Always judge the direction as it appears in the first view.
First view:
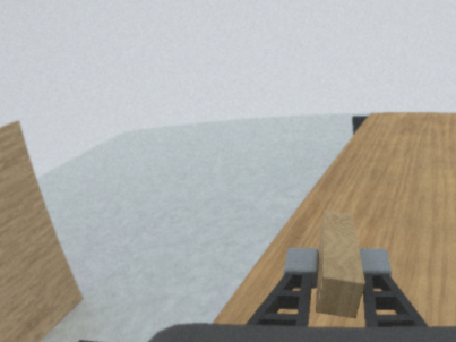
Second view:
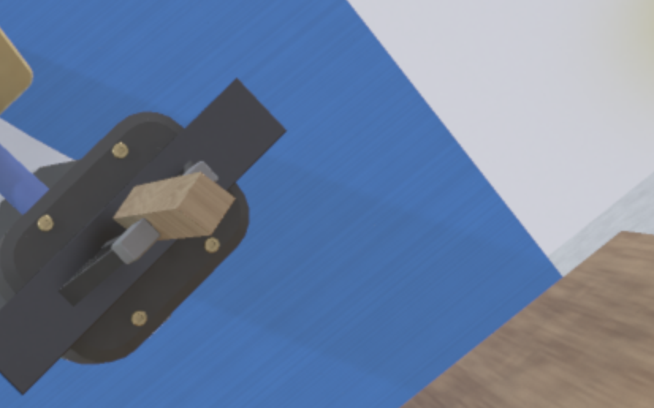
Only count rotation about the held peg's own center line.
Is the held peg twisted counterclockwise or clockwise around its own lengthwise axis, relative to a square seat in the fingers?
clockwise

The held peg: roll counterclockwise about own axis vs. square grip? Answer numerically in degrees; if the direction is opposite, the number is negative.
-11
